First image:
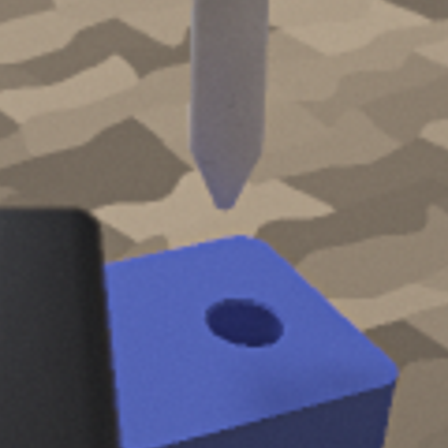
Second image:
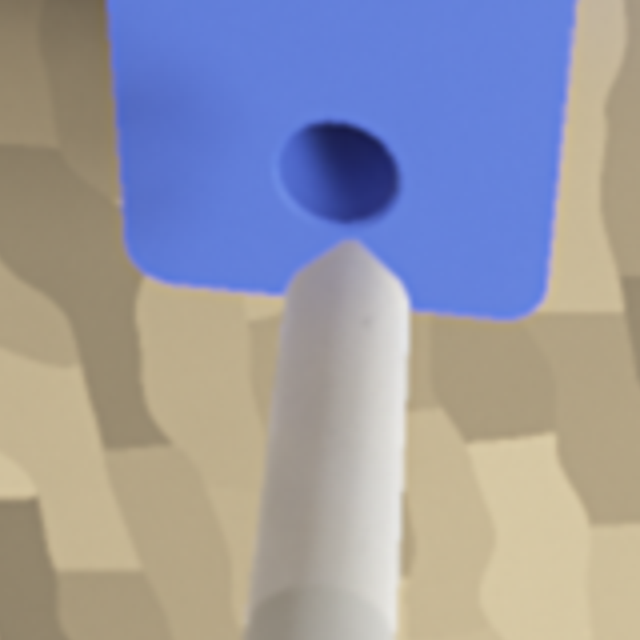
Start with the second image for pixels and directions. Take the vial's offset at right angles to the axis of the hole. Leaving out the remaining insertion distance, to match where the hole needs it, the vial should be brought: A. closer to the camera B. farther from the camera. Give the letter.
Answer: B
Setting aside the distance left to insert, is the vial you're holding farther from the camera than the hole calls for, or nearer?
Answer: Nearer
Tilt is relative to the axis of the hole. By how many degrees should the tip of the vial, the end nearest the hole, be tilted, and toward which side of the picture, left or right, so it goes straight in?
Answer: 3.7° to the right
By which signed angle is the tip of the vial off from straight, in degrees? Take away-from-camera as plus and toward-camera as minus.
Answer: +4.3°
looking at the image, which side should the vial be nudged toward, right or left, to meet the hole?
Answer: left
